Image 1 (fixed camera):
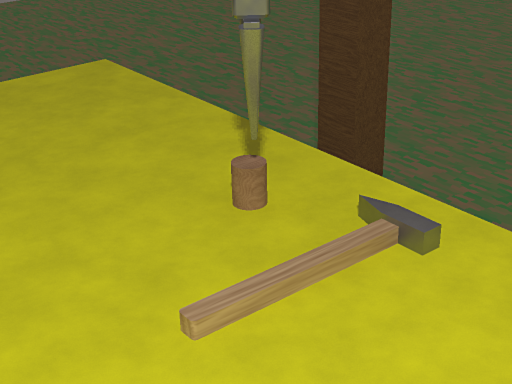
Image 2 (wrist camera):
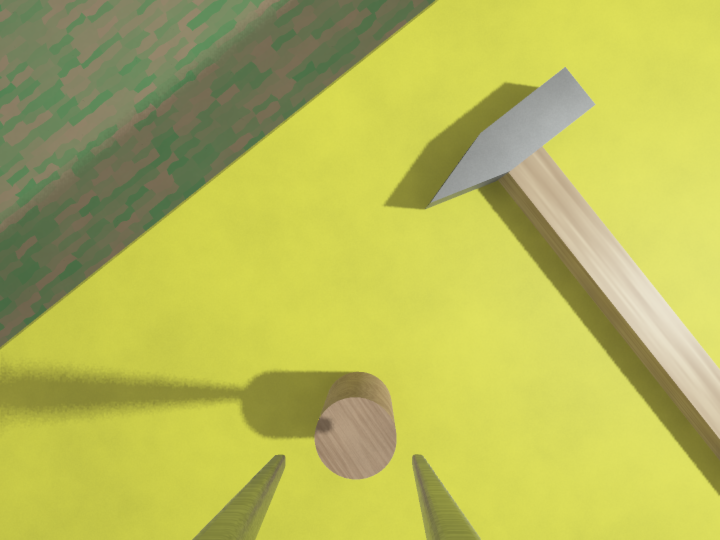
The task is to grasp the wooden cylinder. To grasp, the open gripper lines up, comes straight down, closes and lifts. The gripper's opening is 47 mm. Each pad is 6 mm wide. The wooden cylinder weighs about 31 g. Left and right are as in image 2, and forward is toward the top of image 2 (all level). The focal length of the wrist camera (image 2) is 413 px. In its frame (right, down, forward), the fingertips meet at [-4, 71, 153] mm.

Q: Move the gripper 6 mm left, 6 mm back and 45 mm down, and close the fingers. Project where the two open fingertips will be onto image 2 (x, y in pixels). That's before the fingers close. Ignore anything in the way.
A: [291, 430] and [389, 430]

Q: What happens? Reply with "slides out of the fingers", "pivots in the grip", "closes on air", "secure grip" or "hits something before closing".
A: hits something before closing

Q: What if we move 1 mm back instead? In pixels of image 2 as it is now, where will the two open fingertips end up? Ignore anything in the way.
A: [285, 463] and [412, 463]

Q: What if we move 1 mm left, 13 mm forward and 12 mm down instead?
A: [290, 415] and [407, 414]
